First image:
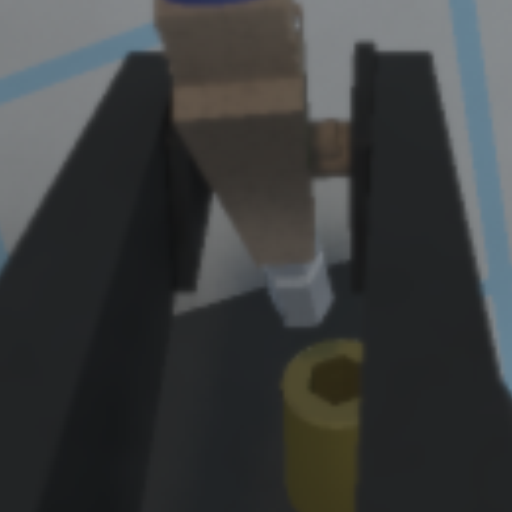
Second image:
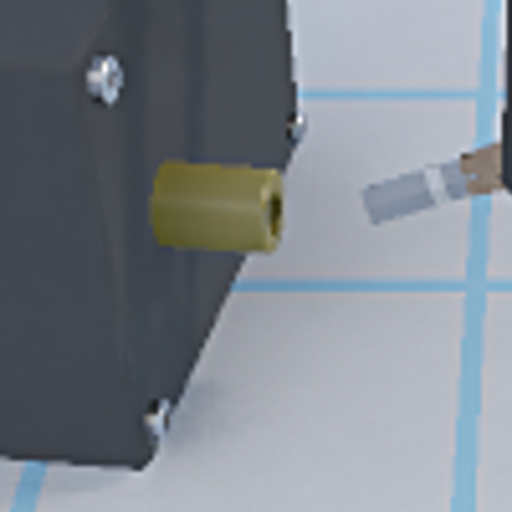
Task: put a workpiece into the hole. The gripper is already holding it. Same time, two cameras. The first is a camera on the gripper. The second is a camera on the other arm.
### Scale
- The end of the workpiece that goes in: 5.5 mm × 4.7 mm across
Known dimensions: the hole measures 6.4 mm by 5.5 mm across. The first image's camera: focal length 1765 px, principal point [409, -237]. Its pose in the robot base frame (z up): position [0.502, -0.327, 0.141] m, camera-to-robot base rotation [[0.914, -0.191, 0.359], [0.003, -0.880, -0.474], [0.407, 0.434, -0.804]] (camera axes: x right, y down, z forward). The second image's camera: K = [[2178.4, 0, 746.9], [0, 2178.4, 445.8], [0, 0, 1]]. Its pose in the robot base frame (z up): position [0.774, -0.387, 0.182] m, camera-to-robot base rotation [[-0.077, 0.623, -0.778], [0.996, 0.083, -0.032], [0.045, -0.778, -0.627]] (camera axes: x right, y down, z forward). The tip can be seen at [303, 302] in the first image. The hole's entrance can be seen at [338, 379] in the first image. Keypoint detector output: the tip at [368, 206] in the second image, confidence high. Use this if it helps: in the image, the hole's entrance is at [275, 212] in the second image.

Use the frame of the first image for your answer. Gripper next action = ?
Swing the workpiece's tail end 5° to the right and 21° further from the camera, pivoting on its tip. Turn it 22° anticlockwise, as seen from its tail end. Shift the workpiece 3.1 mm to the right and 1.1 mm further from the camera. Then slide it straight in.
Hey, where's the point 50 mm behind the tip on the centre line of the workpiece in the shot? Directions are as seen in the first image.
[222, 0]
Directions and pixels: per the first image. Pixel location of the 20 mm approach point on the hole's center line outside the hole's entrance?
[335, 220]
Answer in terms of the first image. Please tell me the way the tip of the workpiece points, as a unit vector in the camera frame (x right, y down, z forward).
[0.07, 0.65, 0.75]
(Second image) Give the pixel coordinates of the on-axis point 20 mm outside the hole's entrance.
[431, 225]
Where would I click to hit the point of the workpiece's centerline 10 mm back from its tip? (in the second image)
[442, 183]
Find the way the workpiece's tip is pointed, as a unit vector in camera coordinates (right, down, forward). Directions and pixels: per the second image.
[-0.96, 0.28, 0.05]
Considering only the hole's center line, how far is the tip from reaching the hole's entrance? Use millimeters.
11.2 mm
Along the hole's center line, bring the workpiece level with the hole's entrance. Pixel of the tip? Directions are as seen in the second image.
[281, 199]
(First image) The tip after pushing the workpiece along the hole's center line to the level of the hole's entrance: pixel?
[306, 390]
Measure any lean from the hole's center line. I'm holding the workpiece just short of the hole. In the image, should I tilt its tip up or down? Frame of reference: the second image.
Up
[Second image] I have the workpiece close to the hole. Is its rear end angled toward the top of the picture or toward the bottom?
Top
